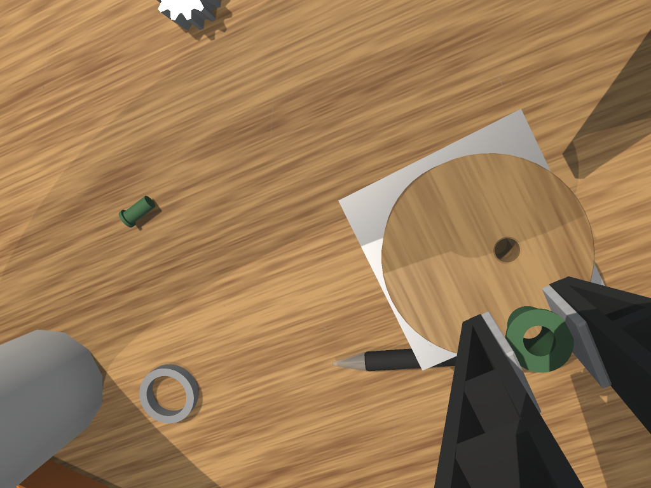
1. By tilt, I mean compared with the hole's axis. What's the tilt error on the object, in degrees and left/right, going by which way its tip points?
8° right

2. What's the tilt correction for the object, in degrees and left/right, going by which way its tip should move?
8° left

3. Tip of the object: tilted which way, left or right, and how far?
8° to the right

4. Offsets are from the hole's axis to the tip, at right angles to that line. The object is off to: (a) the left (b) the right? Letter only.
a

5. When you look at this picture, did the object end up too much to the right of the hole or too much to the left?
left

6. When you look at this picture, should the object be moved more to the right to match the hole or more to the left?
right

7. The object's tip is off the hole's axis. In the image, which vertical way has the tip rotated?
Down

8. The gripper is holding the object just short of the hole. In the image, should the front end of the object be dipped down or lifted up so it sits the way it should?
up

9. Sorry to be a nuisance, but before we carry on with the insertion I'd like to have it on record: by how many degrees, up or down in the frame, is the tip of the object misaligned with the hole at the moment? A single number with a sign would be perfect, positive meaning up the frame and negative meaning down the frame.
-7°

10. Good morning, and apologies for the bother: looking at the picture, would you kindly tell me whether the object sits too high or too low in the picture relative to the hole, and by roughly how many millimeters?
Too low, by 6 mm
